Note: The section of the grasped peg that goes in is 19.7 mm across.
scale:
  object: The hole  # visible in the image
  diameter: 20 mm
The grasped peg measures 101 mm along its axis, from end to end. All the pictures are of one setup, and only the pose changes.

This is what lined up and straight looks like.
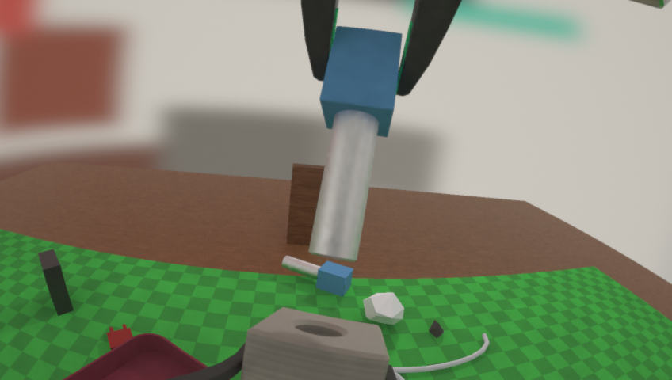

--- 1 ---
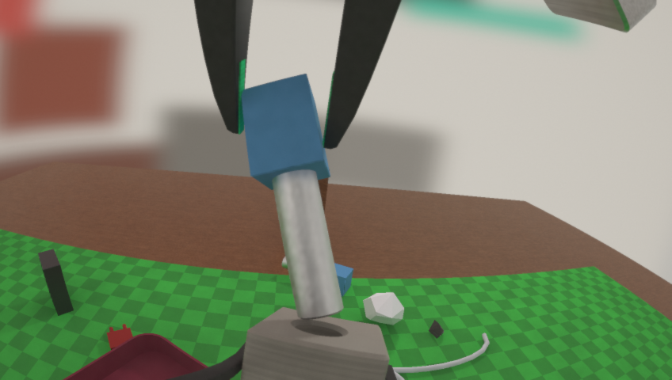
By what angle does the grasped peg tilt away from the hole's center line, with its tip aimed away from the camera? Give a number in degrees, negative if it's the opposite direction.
0
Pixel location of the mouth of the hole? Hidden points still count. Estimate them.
(319, 327)
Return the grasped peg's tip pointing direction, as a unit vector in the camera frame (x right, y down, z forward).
[0.20, 0.96, -0.19]
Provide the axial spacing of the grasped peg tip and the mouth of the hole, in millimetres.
4.8

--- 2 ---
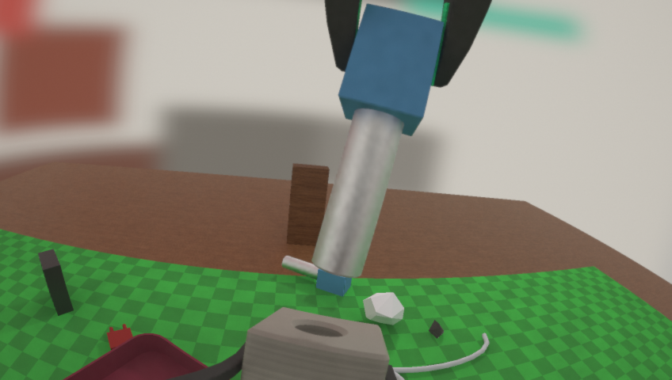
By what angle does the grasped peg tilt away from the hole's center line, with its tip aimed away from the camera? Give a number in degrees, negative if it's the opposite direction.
10
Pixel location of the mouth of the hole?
(319, 327)
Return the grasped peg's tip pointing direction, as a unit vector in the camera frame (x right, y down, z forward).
[-0.28, 0.96, 0.00]
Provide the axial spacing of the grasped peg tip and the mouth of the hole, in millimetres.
25.7

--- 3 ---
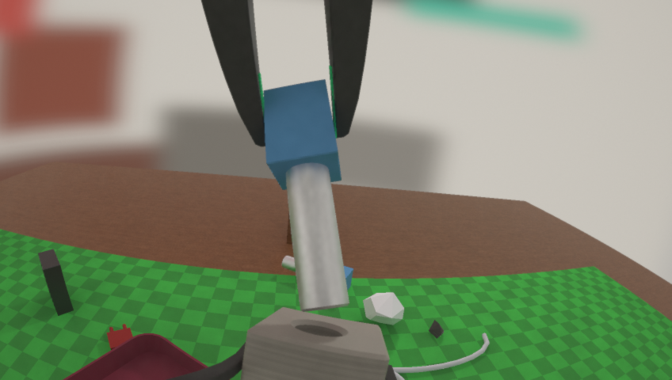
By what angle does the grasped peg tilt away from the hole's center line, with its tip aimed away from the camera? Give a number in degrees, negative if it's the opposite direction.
-12
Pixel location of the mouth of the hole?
(319, 327)
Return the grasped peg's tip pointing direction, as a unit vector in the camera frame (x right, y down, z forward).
[0.14, 0.92, -0.38]
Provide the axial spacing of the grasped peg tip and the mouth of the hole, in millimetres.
8.6

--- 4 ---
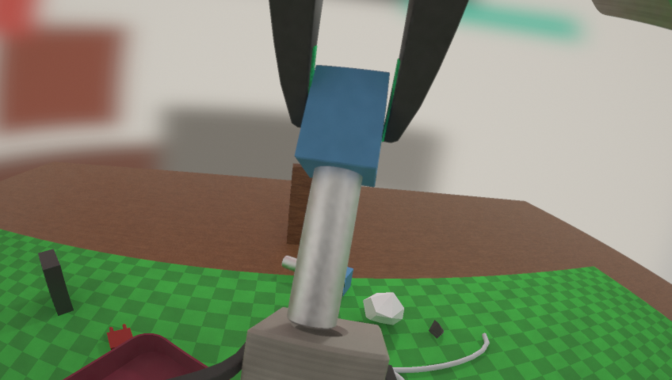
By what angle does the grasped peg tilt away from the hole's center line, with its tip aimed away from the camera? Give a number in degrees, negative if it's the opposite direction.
0
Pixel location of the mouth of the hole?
(319, 327)
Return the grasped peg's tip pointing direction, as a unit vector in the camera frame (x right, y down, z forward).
[-0.18, 0.97, -0.19]
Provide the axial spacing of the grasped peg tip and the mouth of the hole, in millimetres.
2.7

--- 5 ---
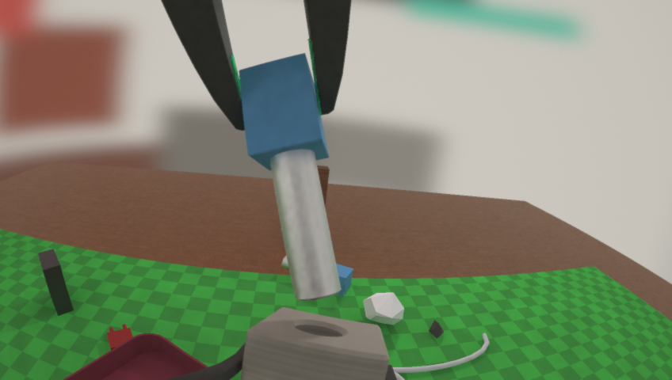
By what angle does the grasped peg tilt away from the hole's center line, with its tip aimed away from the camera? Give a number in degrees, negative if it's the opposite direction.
2
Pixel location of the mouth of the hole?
(319, 327)
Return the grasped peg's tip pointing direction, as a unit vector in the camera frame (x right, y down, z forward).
[0.19, 0.97, -0.15]
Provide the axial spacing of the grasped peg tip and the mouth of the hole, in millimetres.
12.7

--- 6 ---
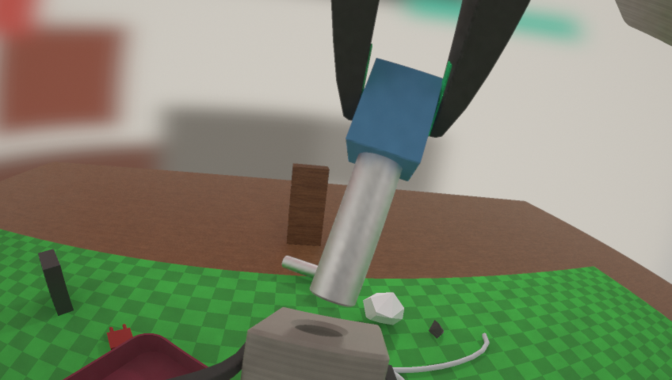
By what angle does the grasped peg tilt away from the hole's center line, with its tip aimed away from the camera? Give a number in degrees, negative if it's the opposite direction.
1
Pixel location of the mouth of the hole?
(319, 327)
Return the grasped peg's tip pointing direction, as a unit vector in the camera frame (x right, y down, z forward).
[-0.34, 0.93, -0.17]
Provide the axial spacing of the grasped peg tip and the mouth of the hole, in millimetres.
12.9

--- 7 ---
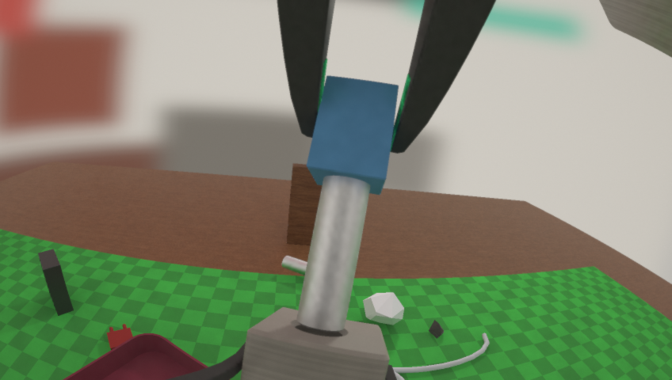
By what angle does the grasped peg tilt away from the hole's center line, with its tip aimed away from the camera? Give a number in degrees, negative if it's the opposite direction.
0
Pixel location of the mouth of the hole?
(319, 327)
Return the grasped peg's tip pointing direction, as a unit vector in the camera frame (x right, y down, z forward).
[-0.18, 0.96, -0.19]
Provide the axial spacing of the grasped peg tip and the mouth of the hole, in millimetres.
1.0
